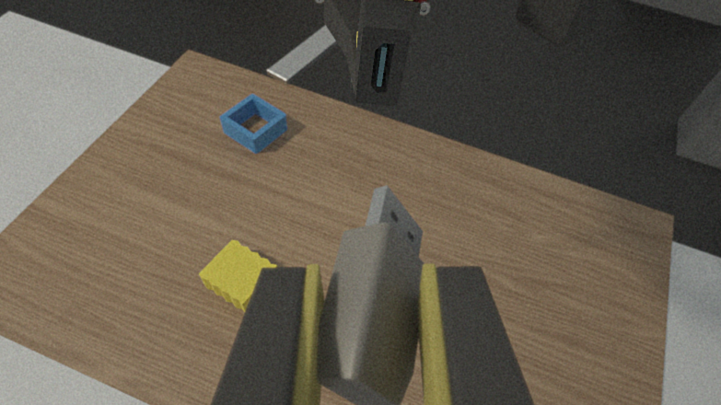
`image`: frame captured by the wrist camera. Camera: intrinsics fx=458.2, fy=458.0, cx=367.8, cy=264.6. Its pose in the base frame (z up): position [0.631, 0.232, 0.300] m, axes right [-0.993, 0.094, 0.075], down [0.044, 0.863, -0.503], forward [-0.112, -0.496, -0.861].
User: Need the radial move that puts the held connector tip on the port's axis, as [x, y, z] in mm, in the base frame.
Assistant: [0.5, 0.5, -4.5]
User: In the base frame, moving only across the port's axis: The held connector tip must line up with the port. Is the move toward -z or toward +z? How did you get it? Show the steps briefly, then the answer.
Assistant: Move to the right ≈ -1.1 mm, along [-0.98, 0.07, 0.16]
Move away from the viewer ≈ 4.4 mm, along [-0.15, 0.13, -0.98]
z: -1.1 × 0.16 + 4.4 × -0.98 = -4.5 mm
So: -z
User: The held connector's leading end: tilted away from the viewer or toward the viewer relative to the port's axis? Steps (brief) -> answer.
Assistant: If it were straight, the held connector would be seen about 46° from end-on
It's seen about 52° from end-on
Its back end leans 52 - 46 = 6° away from the viewer, so its leading end points toward the viewer
So: toward
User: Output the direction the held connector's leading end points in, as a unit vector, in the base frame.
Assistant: [-0.29, -0.96, 0.00]
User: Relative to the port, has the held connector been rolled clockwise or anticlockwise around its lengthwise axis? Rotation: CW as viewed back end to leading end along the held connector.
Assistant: anticlockwise
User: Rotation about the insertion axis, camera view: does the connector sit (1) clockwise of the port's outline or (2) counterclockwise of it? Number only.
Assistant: 2
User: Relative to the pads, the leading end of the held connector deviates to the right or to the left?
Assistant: right
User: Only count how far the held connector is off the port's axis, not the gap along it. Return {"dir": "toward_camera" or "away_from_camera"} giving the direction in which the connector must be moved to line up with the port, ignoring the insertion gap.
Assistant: {"dir": "away_from_camera"}
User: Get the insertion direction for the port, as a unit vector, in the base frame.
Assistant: [-0.09, -0.99, -0.12]
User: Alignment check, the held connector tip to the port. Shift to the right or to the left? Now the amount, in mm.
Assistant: 1.1 mm left
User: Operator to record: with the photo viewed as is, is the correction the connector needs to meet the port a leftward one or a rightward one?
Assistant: Leftward
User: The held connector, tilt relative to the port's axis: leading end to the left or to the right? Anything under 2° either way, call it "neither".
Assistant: right
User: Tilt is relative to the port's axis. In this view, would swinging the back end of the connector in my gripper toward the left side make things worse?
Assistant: Yes
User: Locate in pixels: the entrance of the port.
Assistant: (381, 69)
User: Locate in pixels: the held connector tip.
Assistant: (395, 210)
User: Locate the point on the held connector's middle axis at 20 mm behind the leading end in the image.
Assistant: (376, 305)
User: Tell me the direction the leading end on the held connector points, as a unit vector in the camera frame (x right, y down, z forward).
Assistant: [0.19, -0.84, 0.50]
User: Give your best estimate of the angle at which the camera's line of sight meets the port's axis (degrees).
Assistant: 30
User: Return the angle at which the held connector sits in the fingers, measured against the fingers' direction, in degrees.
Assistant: 13
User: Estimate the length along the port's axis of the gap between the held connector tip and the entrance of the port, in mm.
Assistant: 57.1
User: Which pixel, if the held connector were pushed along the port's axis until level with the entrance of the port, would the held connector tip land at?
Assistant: (384, 53)
